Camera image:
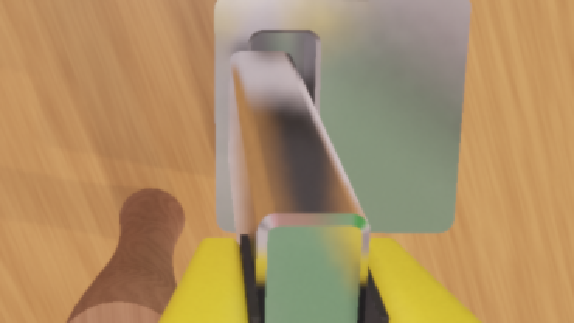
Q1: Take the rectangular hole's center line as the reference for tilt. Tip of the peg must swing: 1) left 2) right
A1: 2

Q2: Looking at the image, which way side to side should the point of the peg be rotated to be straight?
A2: Right

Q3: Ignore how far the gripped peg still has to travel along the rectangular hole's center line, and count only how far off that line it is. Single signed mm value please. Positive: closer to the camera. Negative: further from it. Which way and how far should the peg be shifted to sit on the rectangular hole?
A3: 1.6

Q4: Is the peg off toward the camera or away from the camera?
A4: away from the camera

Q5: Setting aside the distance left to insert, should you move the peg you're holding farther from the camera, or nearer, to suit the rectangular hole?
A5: Nearer

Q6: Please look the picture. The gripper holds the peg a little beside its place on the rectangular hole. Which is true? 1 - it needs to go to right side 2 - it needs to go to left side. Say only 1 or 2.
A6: 1
